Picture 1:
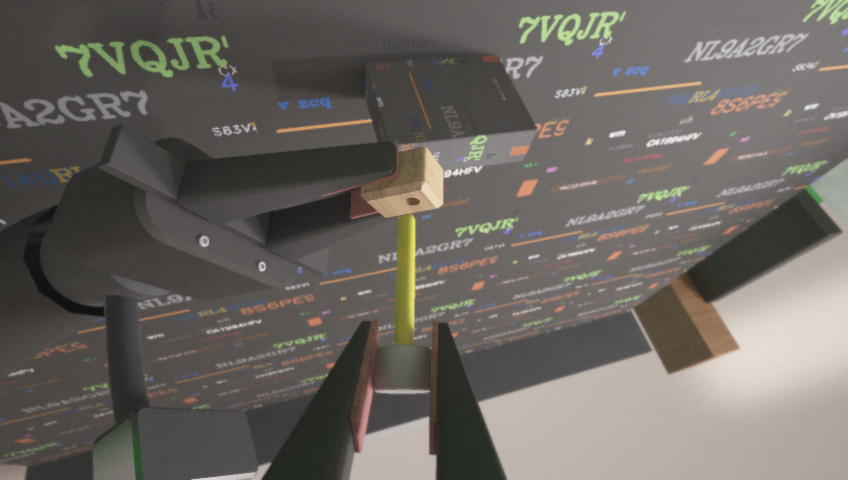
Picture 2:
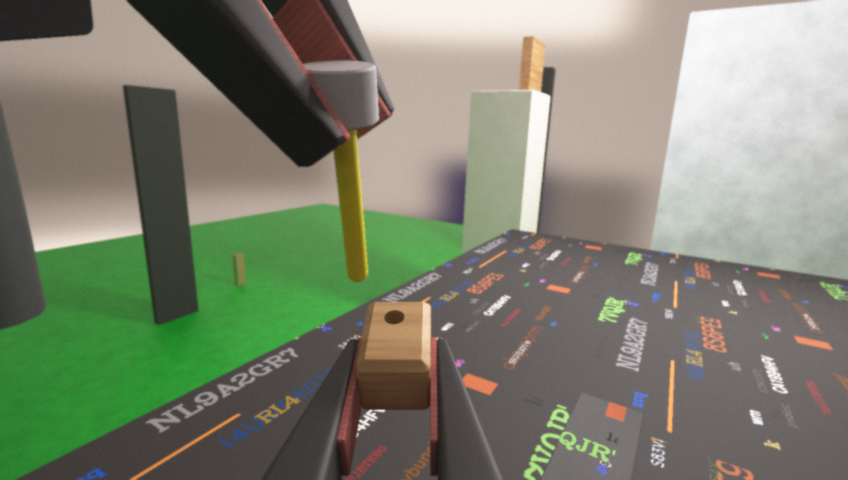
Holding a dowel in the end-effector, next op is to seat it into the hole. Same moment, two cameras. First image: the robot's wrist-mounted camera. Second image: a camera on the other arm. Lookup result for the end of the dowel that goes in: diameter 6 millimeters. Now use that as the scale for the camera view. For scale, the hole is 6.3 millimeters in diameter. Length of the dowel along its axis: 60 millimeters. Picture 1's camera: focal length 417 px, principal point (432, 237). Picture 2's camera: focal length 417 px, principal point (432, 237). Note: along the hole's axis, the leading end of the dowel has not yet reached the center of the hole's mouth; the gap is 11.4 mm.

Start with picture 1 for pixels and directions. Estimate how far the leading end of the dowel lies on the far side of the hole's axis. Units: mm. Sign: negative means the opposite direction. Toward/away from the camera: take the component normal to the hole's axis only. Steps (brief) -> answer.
Picture 1: tip at (406, 214), hole at (412, 201)
Picture 2: tip at (358, 280), hole at (394, 317)
Let g be the gap along the axis, d the offset away from picture 1's camera, and s the offset to the right in picture 1
s ≈ -1.8 mm
In picture 1 it looks 4.7 mm out along the axis: 0.88 g + 0.48 d = 4.7
In picture 2 it looks -10.0 mm across the axis (right is positive): 0.83 d + 0.56 s = -10.0
Solving: g = 11.3 mm, d = -10.8 mm
Answer: -10.8
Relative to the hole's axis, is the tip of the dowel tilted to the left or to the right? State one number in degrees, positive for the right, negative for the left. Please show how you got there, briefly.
Tip at (406, 214)
50 mm back along its center line: (403, 358)
If it were straight, that would be at (399, 358)
The difference has a component of 4.0 px to the right
At about 3.24 px/mm, that's 4.0 / 3.24 = 1.2 mm
Its back end leans asin(1.2 / 50) = 1° that way, so its tip points to the left
Answer: -1
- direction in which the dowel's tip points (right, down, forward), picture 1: [-0.01, -0.91, 0.41]
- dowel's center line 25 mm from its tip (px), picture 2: (350, 204)
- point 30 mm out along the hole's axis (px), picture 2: (388, 232)
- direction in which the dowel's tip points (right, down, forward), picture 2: [-0.01, 0.87, 0.50]
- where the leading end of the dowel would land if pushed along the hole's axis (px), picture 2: (361, 309)
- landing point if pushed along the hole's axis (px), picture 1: (408, 187)
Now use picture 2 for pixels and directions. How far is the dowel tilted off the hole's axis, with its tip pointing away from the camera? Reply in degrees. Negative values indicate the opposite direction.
-1
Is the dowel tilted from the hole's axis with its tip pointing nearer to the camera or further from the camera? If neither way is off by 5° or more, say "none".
none
